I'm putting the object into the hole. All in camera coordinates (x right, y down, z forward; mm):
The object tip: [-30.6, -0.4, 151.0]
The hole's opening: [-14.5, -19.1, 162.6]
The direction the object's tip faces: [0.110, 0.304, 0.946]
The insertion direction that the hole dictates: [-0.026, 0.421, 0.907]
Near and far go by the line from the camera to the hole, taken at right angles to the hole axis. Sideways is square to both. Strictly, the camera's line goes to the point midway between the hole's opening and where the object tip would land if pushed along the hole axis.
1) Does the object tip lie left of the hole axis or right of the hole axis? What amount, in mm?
left, 21.0 mm

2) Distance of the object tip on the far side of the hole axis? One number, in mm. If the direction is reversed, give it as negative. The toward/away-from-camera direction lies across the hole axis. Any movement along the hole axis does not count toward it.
-17.2

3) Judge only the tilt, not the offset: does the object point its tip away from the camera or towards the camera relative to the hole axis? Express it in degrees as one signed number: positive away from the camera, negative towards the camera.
5

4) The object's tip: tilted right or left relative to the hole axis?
right
